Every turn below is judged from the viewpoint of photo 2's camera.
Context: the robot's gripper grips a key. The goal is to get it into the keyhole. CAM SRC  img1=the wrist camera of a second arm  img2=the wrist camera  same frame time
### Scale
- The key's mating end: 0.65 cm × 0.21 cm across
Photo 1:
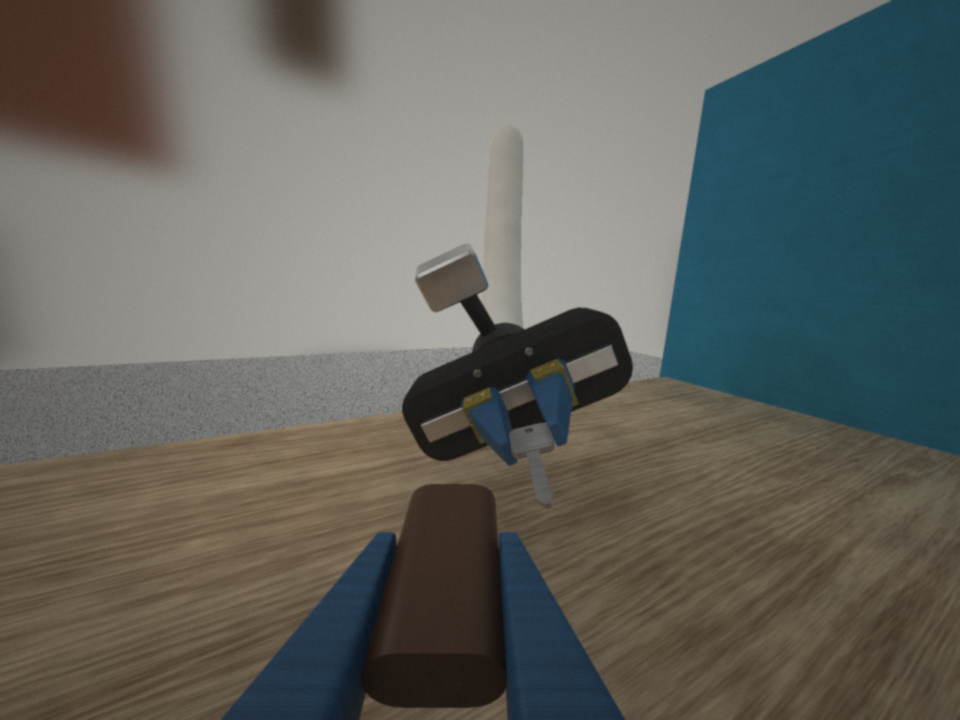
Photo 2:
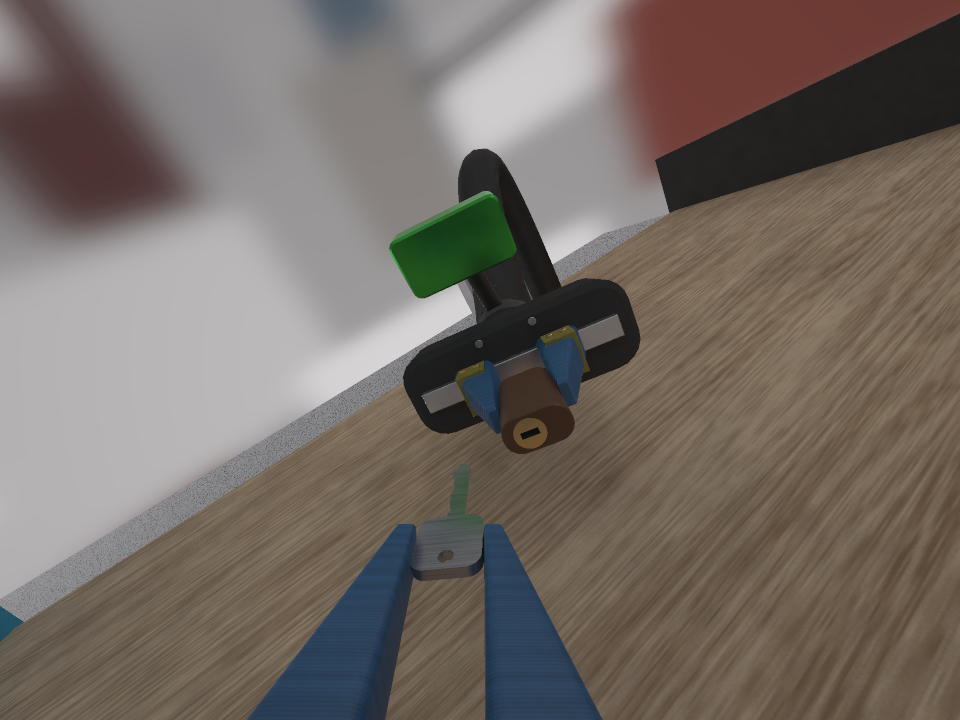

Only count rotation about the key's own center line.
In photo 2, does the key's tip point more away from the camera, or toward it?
Away
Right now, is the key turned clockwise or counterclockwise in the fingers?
Counterclockwise
